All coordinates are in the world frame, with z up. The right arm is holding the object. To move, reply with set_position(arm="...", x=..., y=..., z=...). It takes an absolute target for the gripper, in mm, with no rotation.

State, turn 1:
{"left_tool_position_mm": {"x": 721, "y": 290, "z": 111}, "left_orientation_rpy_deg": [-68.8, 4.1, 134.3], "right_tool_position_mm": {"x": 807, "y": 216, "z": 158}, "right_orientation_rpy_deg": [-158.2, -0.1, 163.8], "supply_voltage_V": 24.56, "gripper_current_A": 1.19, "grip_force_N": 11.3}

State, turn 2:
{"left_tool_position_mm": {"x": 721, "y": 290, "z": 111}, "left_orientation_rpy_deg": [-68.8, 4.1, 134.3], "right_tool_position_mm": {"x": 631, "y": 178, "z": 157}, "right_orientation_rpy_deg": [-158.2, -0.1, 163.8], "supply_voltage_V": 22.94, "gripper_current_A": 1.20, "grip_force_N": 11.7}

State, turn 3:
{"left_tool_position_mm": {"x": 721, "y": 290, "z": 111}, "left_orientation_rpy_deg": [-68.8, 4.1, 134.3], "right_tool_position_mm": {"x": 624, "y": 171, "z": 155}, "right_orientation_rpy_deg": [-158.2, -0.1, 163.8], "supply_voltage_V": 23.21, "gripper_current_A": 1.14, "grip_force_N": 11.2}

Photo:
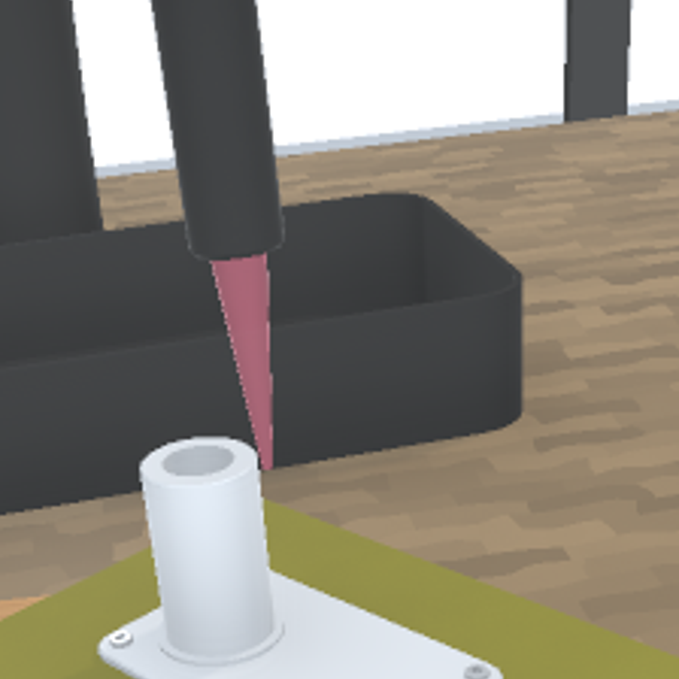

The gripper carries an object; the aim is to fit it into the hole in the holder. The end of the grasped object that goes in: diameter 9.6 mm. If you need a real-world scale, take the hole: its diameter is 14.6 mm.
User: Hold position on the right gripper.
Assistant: set_position(arm="right", x=624, y=171, z=155)
